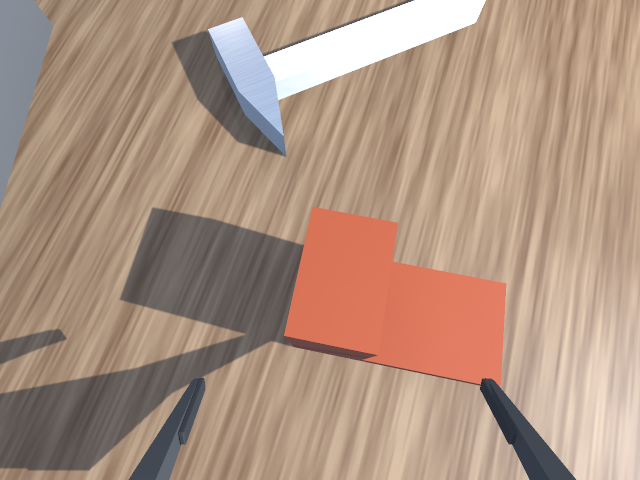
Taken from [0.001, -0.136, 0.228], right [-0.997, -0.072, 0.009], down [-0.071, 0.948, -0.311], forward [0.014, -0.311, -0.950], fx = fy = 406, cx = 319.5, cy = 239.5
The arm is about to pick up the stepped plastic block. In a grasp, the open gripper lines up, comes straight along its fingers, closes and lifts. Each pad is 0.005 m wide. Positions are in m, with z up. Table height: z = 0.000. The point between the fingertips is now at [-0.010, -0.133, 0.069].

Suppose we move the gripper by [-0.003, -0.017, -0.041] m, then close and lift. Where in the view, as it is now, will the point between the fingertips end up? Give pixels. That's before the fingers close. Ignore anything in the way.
[346, 343]

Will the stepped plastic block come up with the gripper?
Yes
